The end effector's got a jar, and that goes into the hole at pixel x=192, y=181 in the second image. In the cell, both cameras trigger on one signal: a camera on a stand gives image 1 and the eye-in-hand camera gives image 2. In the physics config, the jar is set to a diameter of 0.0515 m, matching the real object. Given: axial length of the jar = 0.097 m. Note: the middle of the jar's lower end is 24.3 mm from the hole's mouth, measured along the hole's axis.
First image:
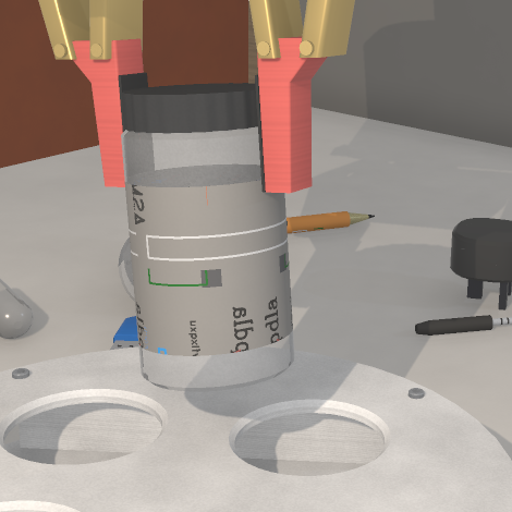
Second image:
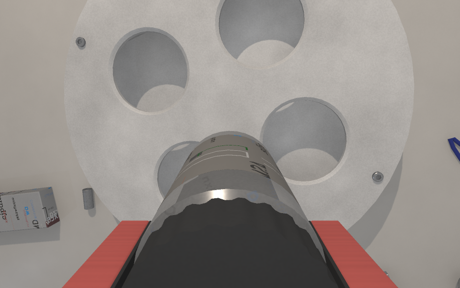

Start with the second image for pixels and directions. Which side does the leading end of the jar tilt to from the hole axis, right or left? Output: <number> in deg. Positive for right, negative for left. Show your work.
Leading end at [230, 174]
50 mm back along its center line: [230, 217]
If it were straight, that would be at [213, 207]
The difference has a component of 16.6 px right
At about 2.54 px/mm, that's 16.6 / 2.54 = 6.5 mm
Its rear end leans asin(6.5 / 50) = 7° that way, so its leading end points left
=> -7
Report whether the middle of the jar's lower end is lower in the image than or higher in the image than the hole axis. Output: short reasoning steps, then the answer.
Leading end at [230, 174], hole at [192, 181]
Gap along the axis ≈ 24.3 mm
Pushed straight in, it lands at [234, 165]
Its miss has a component of 18.1 px toward the top of the picture
Scale that way ≈ 1.44 px/mm
Offset = 18.1 / 1.44 = 12.6 mm
=> Higher
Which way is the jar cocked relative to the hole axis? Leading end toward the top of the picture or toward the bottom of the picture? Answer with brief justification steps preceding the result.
Leading end at [230, 174]
50 mm back along its center line: [230, 217]
If it were straight, that would be at [213, 207]
The difference has a component of 9.9 px toward the bottom of the picture
At about 2.45 px/mm, that's 9.9 / 2.45 = 4.0 mm
Its rear end leans asin(4.0 / 50) = 5° that way, so its leading end points toward the top of the picture
=> Up
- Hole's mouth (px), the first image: [310, 435]
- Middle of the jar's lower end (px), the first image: [219, 369]
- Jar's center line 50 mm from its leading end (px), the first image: [209, 227]
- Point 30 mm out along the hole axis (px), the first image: [312, 357]
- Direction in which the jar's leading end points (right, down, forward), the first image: [0.03, 0.98, 0.18]
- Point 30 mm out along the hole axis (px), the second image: [178, 196]
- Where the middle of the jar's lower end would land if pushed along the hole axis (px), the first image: [219, 432]
